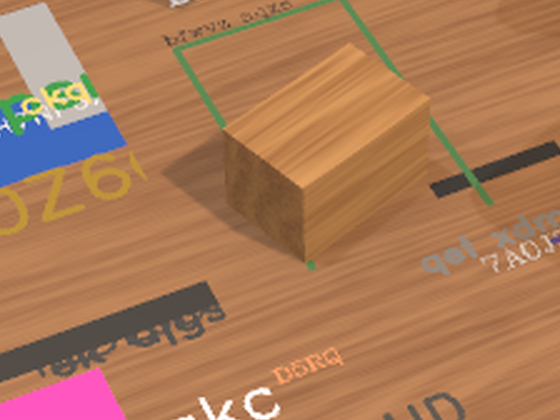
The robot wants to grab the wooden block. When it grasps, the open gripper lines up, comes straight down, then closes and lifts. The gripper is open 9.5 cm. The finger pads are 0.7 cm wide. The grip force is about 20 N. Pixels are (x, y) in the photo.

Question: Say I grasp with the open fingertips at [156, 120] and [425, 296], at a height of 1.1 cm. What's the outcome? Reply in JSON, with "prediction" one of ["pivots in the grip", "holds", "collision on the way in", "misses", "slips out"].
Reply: {"prediction": "holds"}
